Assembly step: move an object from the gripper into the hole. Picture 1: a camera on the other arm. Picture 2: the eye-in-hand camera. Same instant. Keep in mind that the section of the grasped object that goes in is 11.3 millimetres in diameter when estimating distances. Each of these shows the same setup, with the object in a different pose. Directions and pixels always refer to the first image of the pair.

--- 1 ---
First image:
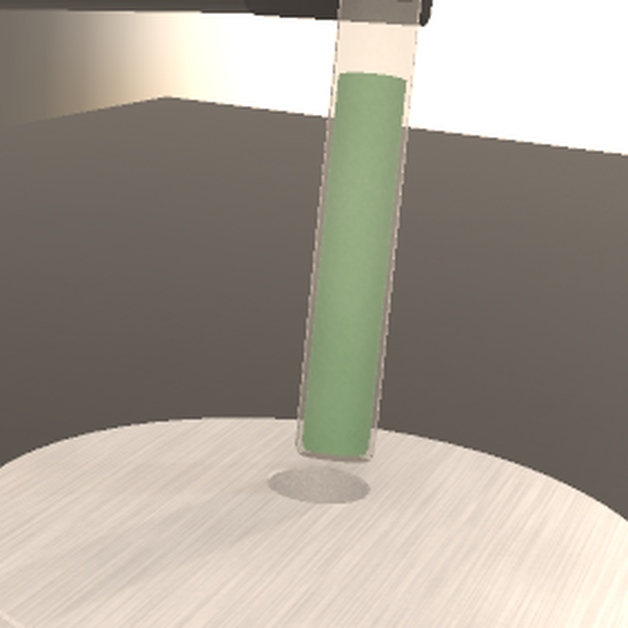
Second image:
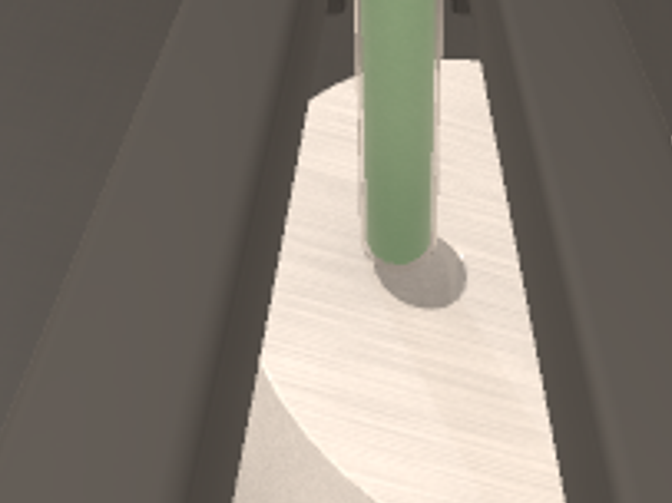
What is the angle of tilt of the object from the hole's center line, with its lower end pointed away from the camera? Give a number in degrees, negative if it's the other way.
-13
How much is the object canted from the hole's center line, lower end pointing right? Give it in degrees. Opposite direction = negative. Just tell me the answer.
0
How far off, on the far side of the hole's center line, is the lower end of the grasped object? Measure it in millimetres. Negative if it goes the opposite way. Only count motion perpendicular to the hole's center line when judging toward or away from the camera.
+3.9
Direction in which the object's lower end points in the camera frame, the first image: [-0.10, 0.99, 0.05]

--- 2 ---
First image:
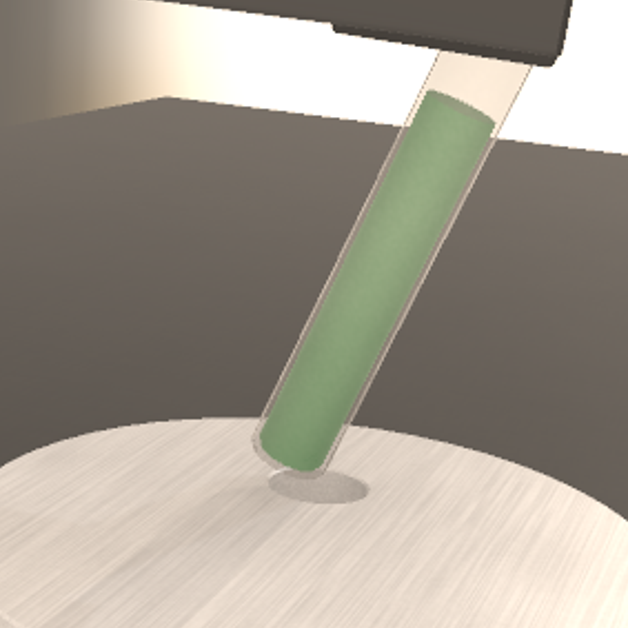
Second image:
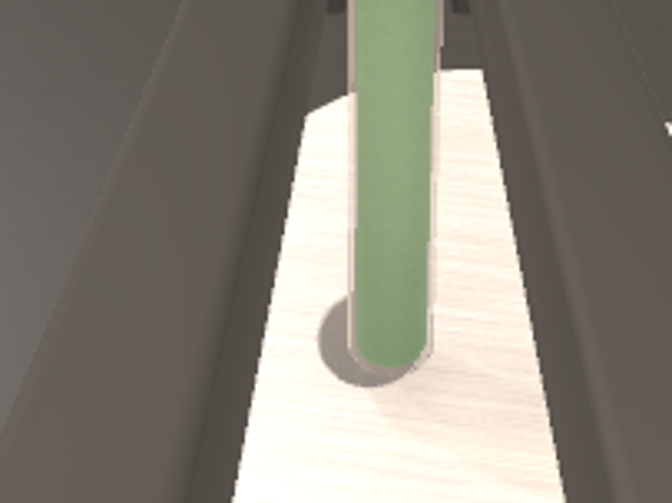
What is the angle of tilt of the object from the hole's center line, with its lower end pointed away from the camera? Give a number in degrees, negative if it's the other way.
+5
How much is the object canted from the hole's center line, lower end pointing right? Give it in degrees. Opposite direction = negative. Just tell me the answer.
-19
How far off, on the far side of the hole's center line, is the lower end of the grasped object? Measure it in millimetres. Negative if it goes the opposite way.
-2.0
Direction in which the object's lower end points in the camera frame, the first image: [-0.41, 0.84, 0.34]
